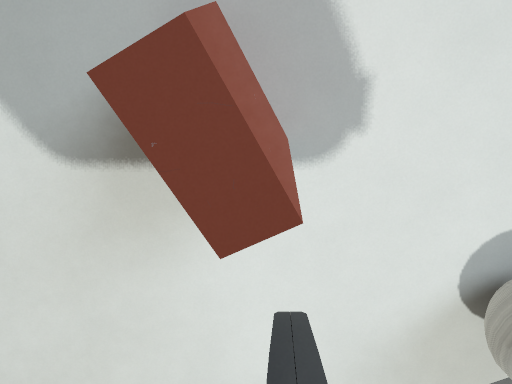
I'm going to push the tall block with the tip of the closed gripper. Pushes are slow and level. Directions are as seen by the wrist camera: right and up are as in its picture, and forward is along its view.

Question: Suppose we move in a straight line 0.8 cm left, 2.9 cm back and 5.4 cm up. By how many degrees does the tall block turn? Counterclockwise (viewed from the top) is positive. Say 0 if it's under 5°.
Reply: 14
